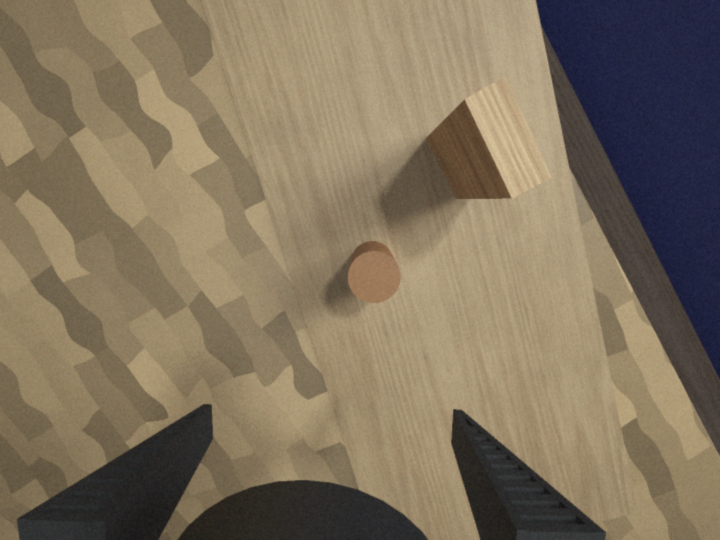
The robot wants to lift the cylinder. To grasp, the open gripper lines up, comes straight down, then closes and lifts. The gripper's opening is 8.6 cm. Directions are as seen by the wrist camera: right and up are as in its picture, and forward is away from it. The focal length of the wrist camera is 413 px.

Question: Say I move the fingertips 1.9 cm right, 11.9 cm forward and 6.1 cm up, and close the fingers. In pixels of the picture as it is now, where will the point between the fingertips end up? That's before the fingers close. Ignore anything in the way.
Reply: (373, 261)

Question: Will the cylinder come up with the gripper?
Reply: Yes
